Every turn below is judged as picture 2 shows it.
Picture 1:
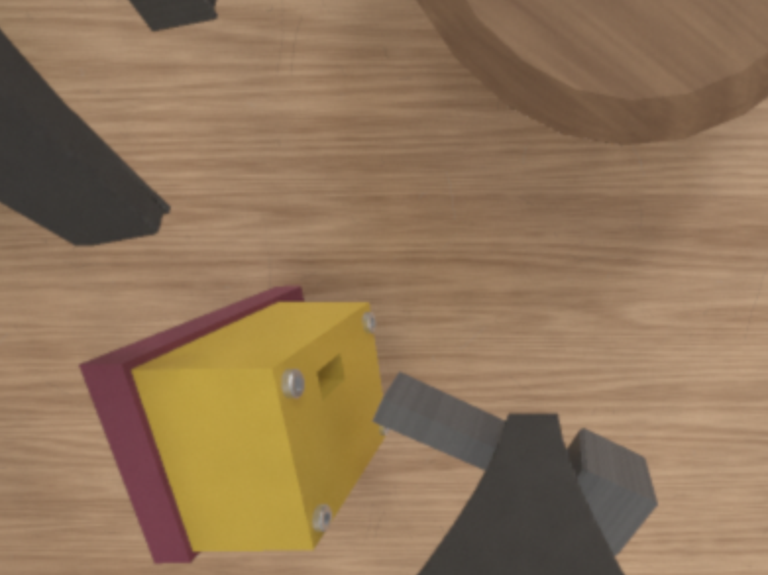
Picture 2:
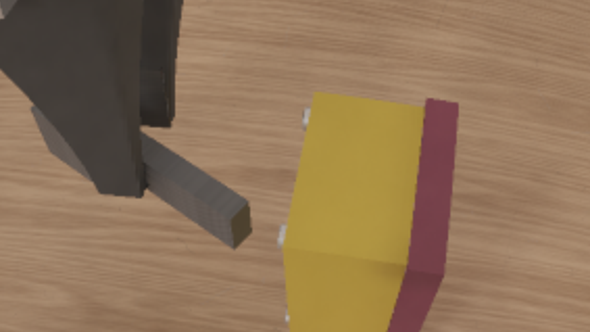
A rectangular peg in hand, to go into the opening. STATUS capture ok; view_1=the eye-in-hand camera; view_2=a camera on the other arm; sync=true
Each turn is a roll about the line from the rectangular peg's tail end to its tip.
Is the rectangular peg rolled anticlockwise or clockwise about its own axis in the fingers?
Anticlockwise
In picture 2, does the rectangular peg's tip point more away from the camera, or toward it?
Toward
